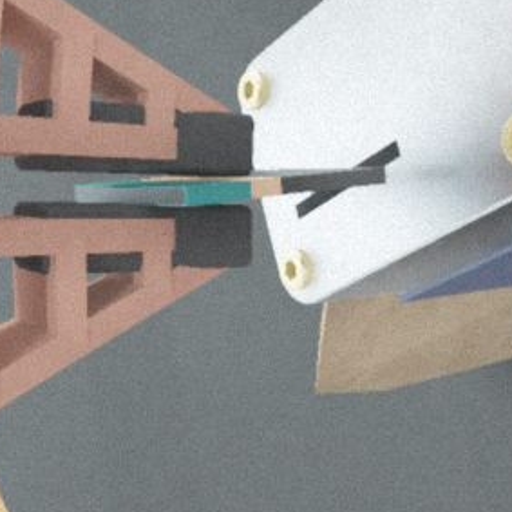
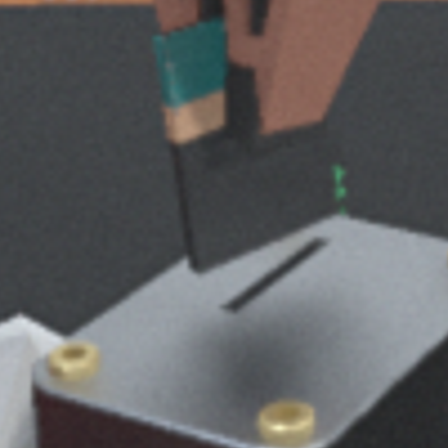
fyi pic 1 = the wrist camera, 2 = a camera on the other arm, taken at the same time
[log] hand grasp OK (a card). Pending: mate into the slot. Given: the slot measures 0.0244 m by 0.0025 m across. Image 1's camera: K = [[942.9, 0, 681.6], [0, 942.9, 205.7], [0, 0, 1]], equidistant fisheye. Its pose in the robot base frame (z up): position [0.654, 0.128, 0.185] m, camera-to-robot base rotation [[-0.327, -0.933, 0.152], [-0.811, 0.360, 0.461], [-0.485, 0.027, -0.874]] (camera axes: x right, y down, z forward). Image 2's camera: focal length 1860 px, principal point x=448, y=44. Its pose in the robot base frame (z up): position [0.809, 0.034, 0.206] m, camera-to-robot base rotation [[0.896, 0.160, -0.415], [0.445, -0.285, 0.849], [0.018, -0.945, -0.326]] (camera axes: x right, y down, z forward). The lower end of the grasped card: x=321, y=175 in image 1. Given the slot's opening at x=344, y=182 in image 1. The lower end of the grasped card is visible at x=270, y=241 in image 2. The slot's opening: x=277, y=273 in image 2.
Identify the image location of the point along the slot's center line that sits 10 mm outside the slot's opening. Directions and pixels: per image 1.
x=288, y=182

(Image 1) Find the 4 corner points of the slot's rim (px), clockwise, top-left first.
x=294, y=205, x=396, y=138, x=401, y=156, x=298, y=221

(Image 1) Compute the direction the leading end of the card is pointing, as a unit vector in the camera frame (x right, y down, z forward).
[0.40, -0.09, 0.91]

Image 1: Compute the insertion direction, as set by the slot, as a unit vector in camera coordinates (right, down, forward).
[0.48, -0.03, 0.87]

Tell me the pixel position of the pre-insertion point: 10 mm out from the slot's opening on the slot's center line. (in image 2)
x=276, y=203

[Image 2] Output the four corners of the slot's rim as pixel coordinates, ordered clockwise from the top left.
x=218, y=308, x=316, y=236, x=332, y=240, x=235, y=313

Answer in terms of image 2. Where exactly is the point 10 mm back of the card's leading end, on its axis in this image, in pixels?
x=261, y=170

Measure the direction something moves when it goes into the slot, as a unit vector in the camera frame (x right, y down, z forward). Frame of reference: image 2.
[-0.02, 0.95, 0.33]

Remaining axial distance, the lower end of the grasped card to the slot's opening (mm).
5.5 mm

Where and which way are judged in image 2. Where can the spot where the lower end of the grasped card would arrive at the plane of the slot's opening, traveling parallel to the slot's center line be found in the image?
x=271, y=279

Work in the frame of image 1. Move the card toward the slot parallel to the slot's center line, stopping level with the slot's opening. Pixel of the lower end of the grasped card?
x=351, y=175

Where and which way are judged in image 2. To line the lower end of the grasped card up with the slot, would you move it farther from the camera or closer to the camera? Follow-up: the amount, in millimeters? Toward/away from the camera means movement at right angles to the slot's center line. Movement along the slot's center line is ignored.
1.7 mm farther

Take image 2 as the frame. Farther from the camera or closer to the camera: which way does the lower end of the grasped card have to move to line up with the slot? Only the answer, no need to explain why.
Farther

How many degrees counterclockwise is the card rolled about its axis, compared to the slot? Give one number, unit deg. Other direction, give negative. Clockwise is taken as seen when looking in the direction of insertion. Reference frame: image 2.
-22

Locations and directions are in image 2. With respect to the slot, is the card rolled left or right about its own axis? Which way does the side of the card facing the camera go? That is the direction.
Left

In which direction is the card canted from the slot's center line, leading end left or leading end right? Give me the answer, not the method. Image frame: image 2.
Right

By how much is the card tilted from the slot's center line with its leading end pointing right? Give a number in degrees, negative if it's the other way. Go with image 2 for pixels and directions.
6

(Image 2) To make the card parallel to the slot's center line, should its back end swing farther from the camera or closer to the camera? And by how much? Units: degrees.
0 deg

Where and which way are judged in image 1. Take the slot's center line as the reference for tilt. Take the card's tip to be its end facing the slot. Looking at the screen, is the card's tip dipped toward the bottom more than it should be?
No

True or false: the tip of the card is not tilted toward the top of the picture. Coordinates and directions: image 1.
False
